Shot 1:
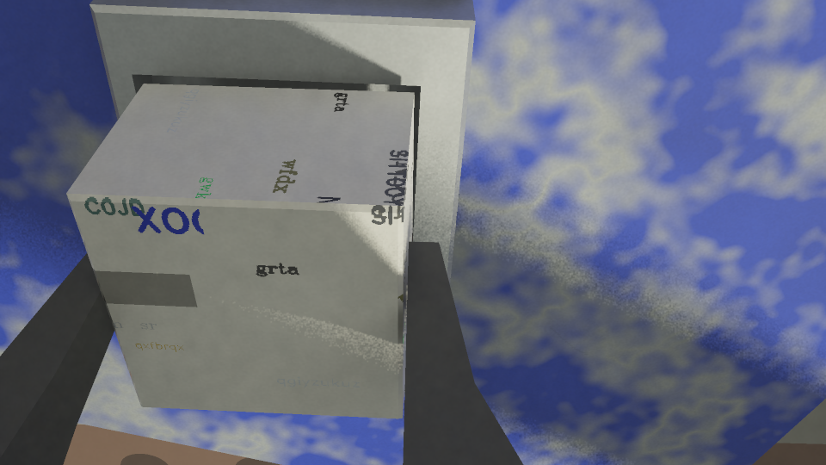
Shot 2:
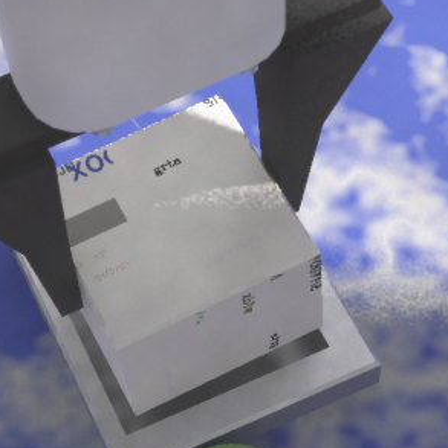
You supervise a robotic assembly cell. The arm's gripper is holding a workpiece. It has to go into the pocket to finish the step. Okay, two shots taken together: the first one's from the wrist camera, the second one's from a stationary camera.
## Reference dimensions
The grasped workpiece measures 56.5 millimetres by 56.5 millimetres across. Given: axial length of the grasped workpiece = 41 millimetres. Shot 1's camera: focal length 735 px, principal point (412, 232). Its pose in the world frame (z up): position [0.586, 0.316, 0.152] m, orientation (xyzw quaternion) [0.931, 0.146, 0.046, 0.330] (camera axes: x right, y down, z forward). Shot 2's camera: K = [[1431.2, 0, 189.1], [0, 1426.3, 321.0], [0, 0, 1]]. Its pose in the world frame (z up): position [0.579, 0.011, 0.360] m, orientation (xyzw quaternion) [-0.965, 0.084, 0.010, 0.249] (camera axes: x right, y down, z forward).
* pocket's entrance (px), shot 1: (286, 196)
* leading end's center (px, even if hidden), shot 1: (291, 195)
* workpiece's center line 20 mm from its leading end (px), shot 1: (274, 251)
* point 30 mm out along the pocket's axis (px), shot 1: (265, 283)
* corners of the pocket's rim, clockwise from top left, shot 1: (131, 74), (420, 86), (410, 294), (178, 285)
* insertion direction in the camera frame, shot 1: [0.01, -0.63, 0.78]
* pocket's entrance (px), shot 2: (183, 303)
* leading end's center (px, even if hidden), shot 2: (185, 292)
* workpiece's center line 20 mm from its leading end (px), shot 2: (177, 256)
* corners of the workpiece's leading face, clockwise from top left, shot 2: (57, 259), (228, 180), (318, 326), (138, 413)
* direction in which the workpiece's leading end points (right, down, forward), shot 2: [0.09, 0.46, 0.88]
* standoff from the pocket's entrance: 0.2 cm
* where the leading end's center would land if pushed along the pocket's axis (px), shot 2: (185, 295)
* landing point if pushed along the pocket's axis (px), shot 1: (292, 190)
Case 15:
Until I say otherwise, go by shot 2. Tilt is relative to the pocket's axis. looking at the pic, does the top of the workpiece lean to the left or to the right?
left
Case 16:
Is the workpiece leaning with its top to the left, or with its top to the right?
Top to the left
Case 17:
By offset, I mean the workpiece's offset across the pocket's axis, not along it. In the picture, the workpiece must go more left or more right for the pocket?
More left
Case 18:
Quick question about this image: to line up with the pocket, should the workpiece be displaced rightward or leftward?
It should be displaced leftward.
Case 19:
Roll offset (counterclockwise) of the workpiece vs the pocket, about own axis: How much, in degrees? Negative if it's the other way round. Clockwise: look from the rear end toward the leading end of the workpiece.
1.6
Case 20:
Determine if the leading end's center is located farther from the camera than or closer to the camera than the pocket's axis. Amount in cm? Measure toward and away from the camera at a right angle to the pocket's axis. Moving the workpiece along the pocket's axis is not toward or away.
0.2 cm farther
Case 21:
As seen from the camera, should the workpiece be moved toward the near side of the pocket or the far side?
near
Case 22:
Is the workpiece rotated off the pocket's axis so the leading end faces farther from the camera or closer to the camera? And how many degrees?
0.7° farther
